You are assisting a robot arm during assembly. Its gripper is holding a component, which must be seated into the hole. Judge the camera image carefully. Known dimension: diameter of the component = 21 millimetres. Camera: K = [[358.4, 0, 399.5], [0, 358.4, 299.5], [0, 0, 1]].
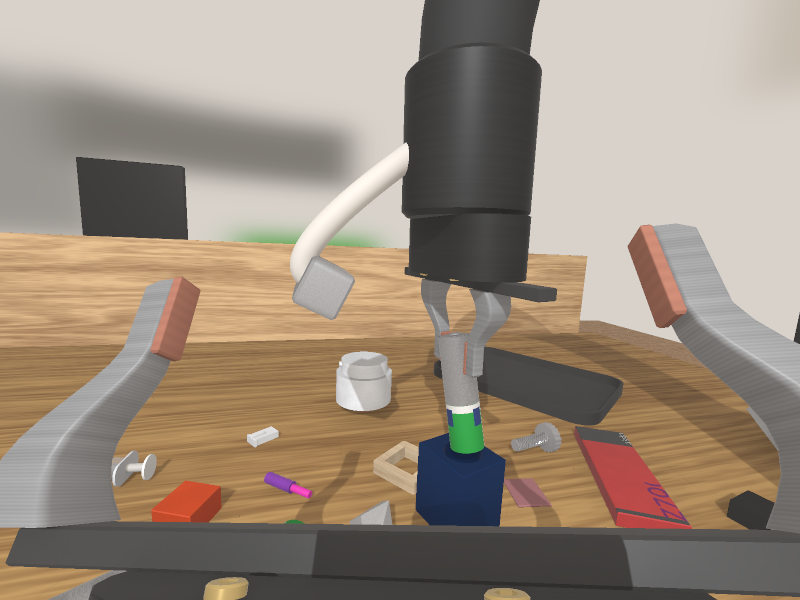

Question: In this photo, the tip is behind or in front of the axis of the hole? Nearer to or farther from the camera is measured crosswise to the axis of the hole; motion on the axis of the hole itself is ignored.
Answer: behind

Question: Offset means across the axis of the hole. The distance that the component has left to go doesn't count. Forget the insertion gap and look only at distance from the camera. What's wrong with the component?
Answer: Too far from the camera.

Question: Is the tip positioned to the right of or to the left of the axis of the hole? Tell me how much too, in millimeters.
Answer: 3 mm right

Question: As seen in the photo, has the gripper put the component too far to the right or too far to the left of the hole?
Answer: It has put it too far to the right.

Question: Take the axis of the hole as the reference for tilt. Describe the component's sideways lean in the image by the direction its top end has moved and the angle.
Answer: Left, 11°

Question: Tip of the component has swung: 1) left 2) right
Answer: 2

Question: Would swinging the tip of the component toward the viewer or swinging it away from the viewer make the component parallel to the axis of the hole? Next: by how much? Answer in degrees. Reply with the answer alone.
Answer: 7° away

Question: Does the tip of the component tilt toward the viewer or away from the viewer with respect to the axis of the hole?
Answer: toward
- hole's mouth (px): (462, 451)
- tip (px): (467, 446)
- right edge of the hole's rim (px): (481, 454)
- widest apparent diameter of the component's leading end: 34 px
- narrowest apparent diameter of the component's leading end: 14 px
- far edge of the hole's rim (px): (463, 441)
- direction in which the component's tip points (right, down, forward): [0.11, 0.99, -0.01]
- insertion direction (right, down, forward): [-0.04, 0.99, 0.15]
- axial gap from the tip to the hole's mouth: 2 mm
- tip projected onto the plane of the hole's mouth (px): (467, 450)
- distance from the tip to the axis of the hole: 4 mm
